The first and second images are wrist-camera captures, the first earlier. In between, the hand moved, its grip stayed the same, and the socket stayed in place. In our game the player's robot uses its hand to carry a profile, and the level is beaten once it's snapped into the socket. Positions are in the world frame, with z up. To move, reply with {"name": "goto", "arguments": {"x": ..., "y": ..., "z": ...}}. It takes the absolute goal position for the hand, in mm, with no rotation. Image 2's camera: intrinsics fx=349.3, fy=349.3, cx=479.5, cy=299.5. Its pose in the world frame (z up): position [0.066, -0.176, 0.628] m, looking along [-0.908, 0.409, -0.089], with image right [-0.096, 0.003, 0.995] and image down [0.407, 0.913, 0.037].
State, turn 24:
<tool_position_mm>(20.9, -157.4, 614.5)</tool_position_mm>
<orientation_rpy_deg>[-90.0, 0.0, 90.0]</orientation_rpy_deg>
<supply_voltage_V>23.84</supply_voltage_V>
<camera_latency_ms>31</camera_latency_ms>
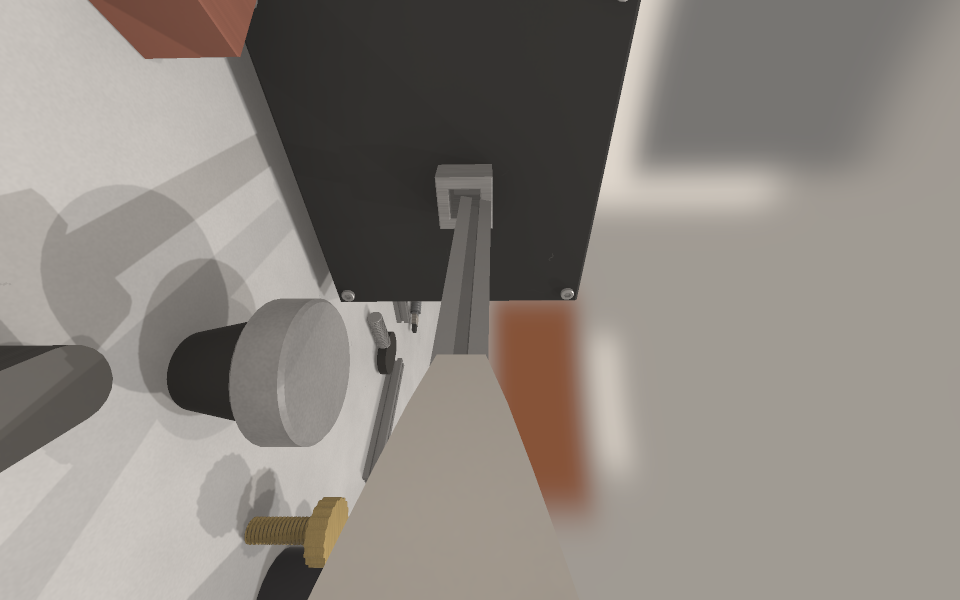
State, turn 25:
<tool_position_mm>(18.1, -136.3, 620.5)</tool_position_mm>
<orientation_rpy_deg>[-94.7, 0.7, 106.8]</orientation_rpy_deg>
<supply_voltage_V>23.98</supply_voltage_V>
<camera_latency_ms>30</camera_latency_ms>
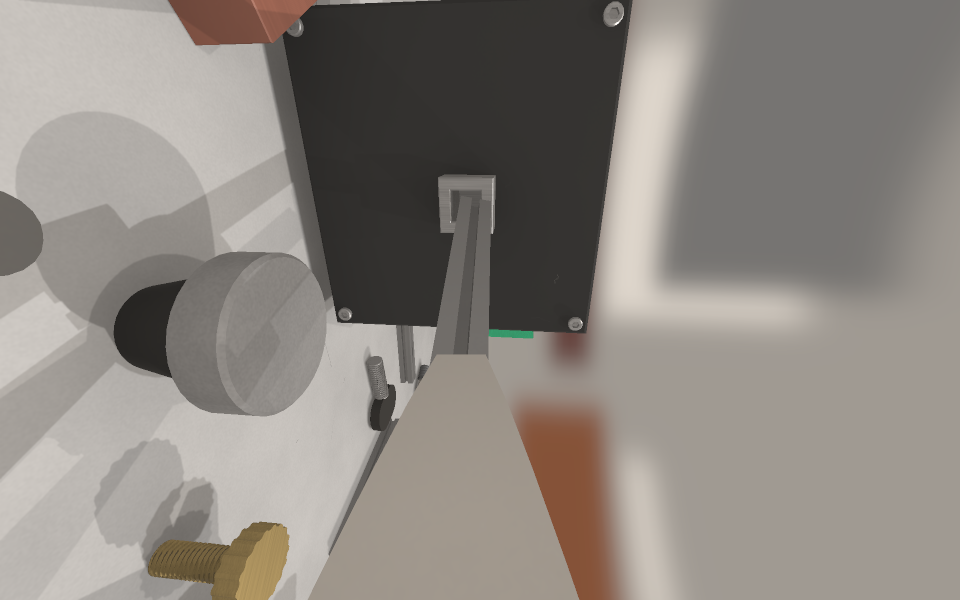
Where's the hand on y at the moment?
-136.3 mm

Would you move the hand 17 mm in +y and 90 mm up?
{"name": "goto", "arguments": {"x": 18.1, "y": -119.3, "z": 710.5}}
